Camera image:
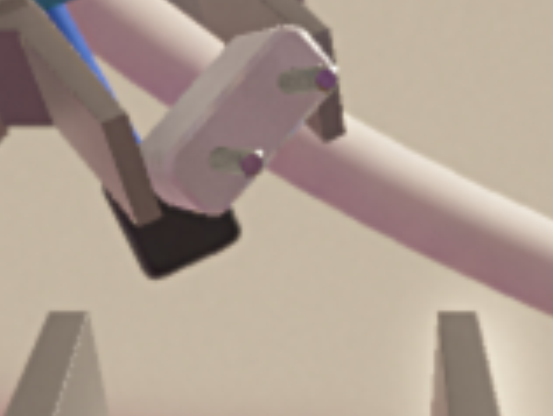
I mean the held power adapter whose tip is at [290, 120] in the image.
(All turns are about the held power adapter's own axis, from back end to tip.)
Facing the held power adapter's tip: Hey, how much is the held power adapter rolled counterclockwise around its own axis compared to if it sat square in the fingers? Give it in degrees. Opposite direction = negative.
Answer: 24
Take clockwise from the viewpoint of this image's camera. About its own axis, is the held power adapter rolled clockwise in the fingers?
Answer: No
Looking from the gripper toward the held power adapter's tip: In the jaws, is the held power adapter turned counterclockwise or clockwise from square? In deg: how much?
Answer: 24° clockwise
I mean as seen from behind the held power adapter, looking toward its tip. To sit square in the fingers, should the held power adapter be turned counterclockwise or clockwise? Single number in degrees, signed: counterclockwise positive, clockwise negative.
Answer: 24
